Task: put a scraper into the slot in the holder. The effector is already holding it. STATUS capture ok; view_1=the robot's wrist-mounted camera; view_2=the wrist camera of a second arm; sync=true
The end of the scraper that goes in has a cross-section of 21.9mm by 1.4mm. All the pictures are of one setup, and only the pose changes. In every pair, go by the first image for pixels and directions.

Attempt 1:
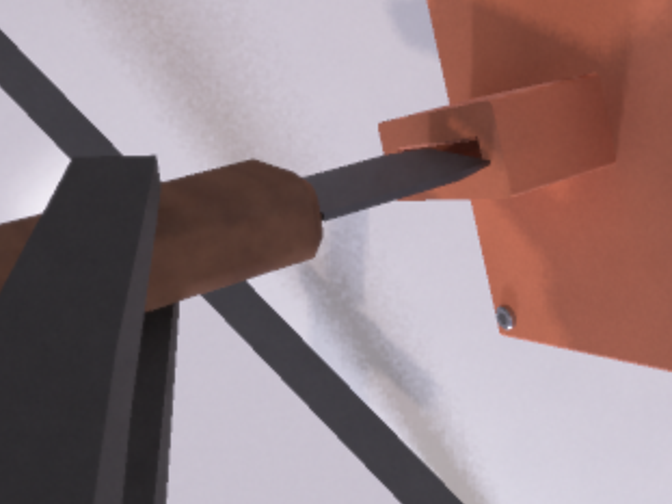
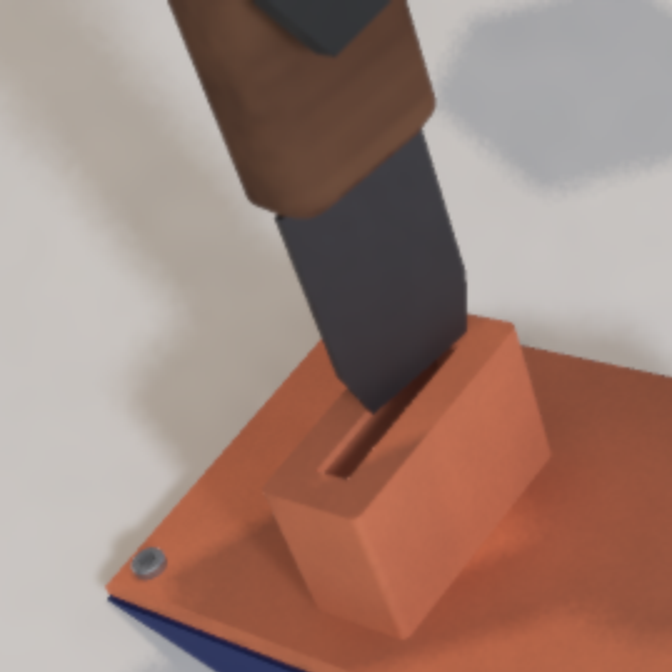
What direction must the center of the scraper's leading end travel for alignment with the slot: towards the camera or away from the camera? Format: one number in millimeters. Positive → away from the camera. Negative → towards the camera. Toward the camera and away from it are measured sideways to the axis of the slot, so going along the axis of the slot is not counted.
6.5

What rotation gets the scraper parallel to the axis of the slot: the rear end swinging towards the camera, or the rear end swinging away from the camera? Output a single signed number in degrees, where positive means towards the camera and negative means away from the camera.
0

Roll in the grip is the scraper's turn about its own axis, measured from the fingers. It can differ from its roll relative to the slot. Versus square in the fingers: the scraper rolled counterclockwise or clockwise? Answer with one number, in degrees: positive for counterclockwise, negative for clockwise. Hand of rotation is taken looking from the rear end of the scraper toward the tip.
23

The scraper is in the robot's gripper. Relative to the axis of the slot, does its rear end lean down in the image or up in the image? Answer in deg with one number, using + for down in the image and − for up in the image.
0

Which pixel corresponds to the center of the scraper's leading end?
(458, 155)

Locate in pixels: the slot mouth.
(437, 156)

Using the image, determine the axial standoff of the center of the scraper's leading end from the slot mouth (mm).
0.2 mm

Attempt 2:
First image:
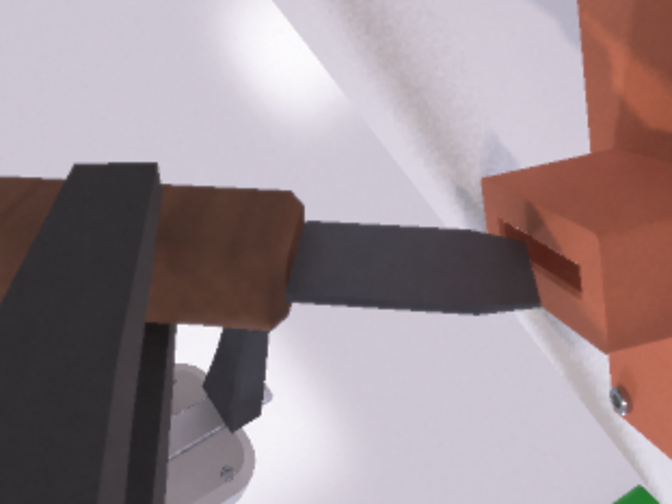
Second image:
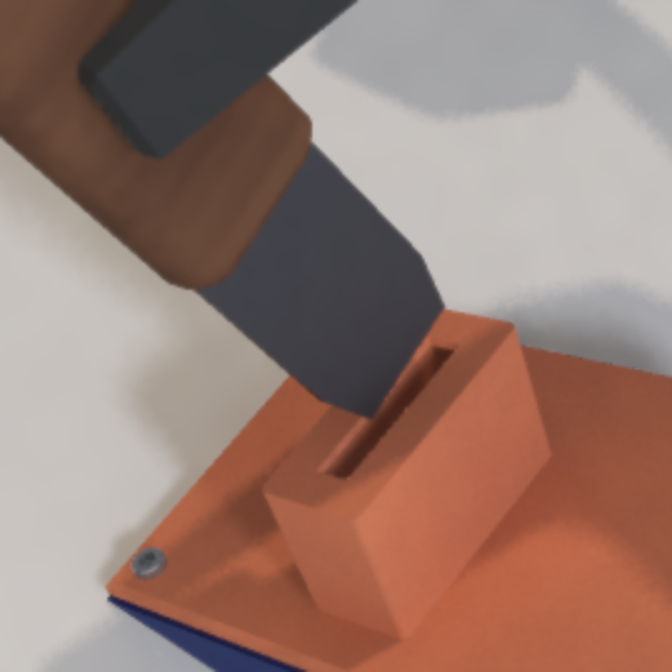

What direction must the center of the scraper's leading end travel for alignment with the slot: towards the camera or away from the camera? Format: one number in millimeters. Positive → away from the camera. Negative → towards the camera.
4.7

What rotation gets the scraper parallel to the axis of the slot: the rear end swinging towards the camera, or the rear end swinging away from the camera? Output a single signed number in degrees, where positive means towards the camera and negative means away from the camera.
12

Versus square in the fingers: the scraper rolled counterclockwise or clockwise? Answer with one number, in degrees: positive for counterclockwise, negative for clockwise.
14

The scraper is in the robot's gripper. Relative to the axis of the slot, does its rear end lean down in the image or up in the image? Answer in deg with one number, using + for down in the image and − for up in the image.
-17

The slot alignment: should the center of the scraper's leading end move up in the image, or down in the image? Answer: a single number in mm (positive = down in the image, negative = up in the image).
-2.2

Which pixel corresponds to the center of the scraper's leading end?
(532, 272)

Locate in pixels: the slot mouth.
(536, 255)

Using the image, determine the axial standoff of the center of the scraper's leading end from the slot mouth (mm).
3.0 mm

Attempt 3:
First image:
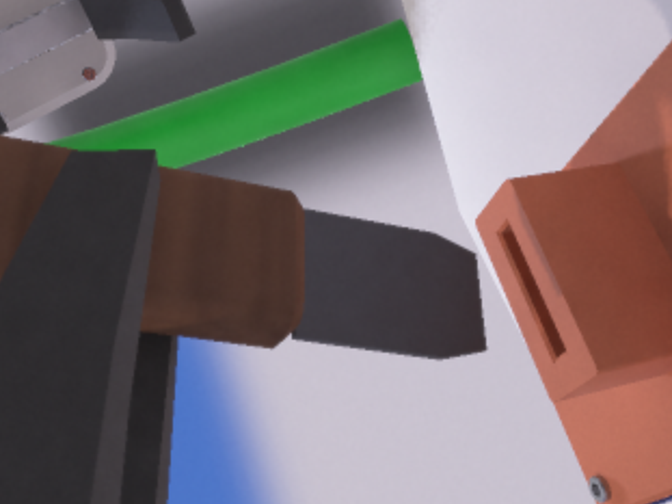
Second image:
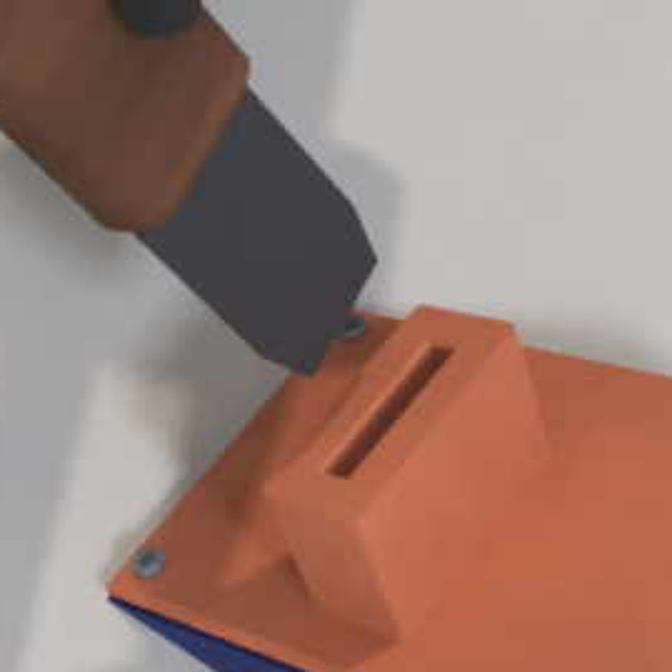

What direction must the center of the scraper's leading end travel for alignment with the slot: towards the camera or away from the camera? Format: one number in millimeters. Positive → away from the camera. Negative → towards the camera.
4.4

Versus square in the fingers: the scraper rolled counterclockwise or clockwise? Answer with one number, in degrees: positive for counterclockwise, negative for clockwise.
-23

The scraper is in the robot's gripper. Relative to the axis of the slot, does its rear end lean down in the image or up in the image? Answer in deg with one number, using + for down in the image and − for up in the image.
-18

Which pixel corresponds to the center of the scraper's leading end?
(480, 301)

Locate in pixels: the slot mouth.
(529, 289)

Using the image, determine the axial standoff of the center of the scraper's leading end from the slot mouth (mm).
12.2 mm

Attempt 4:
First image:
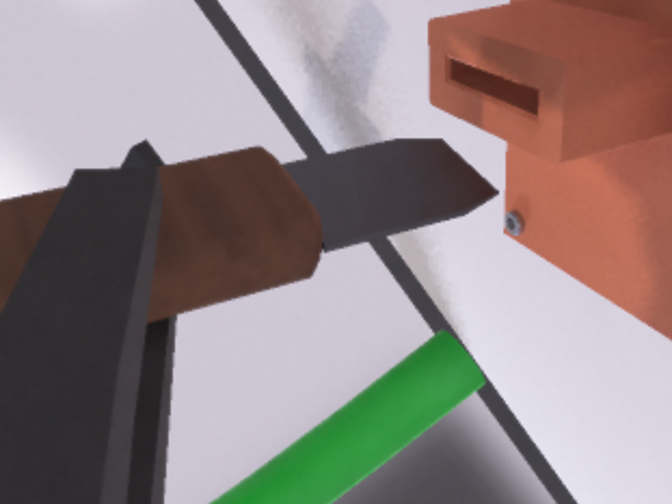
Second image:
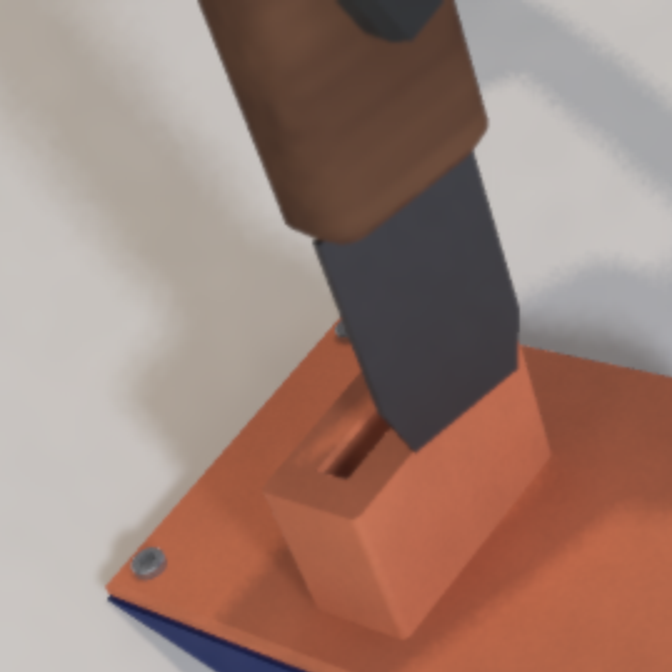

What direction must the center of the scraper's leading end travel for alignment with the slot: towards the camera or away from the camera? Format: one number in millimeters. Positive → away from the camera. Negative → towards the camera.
-5.6

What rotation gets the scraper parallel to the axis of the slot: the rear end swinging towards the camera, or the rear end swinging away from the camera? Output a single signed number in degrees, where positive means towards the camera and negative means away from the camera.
-2

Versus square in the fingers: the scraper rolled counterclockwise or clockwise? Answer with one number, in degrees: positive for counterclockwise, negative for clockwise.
0

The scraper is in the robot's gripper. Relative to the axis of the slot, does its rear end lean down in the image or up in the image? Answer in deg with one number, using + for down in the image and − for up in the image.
-1

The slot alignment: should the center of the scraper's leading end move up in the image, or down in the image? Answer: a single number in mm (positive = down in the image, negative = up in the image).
-12.0

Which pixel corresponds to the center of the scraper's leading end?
(468, 165)

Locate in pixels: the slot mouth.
(488, 85)

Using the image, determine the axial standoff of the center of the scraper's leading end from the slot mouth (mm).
3.4 mm

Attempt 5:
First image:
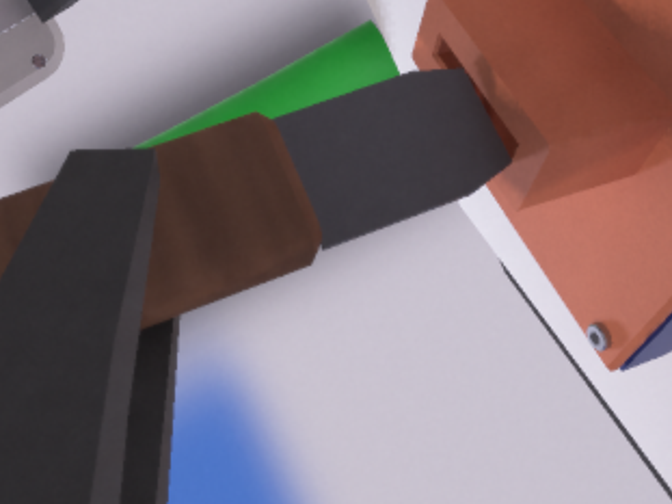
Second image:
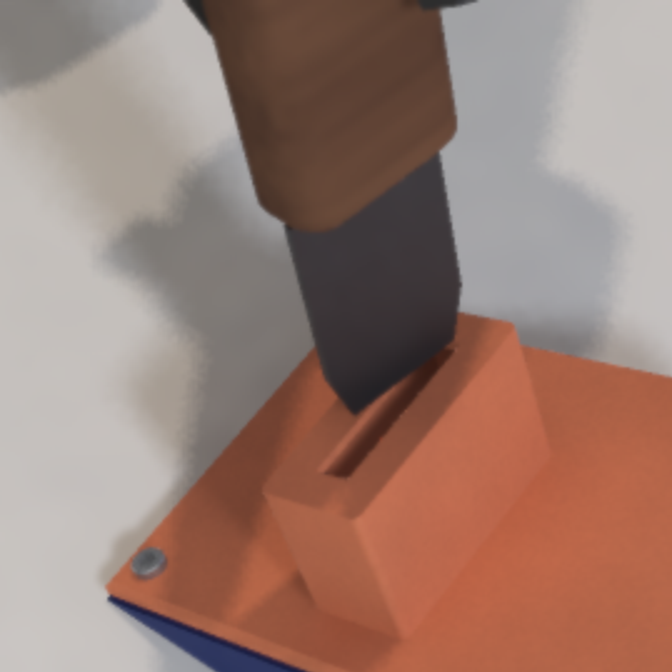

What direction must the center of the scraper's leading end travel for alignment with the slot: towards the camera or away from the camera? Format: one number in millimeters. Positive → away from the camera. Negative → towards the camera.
3.8

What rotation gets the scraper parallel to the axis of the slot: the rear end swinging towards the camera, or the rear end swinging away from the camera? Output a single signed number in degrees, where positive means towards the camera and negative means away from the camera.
7

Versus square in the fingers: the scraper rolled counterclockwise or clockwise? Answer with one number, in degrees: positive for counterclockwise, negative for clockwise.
-31

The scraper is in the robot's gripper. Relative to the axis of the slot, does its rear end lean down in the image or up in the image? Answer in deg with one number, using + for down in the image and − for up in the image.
5

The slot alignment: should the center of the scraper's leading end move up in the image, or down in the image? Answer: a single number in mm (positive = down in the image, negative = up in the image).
-3.3

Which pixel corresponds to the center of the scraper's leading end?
(487, 115)

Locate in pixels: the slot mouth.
(472, 96)

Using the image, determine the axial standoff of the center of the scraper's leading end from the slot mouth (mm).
0.5 mm
